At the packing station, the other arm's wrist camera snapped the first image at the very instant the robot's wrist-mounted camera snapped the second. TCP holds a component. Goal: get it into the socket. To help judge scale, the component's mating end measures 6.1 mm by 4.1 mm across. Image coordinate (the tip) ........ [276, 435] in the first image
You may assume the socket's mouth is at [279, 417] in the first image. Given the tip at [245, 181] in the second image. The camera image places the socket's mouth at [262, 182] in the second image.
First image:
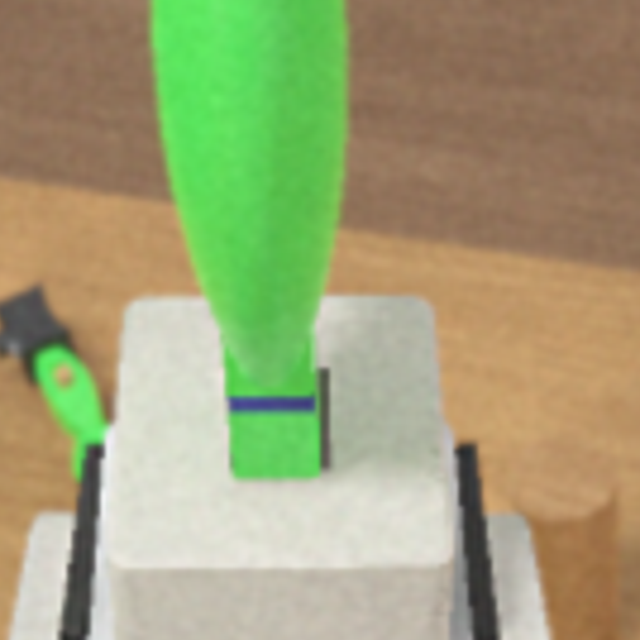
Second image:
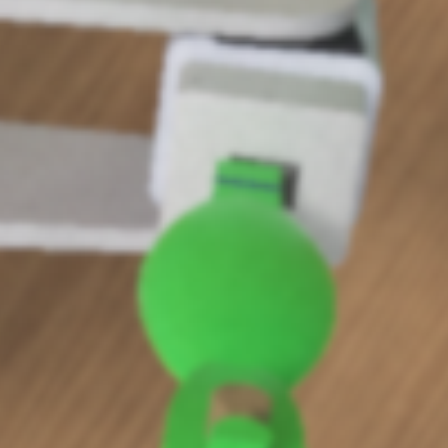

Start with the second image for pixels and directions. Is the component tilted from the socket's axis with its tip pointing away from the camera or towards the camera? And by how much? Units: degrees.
Away, 2°
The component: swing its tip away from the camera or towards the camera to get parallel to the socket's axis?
Towards
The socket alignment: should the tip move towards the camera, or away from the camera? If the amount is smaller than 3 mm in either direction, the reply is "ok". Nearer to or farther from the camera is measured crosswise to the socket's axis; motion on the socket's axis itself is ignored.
ok
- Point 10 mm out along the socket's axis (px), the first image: [279, 268]
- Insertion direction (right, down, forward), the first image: [0.00, 0.80, 0.59]
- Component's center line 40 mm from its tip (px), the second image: [232, 392]
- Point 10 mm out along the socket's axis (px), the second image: [259, 231]
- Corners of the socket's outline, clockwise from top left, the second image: [229, 154], [301, 163], [294, 210], [222, 200]
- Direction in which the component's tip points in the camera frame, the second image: [0.01, -0.40, 0.92]
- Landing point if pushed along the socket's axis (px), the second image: [245, 178]
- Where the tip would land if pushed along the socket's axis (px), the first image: [277, 442]
